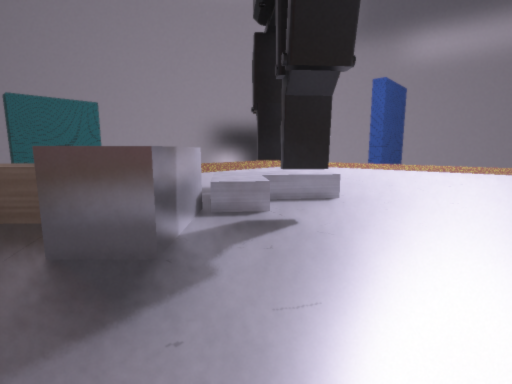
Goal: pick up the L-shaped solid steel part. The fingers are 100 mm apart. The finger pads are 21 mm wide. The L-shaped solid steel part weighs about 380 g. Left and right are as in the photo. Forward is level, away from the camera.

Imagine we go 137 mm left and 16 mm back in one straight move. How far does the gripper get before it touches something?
About 40 mm
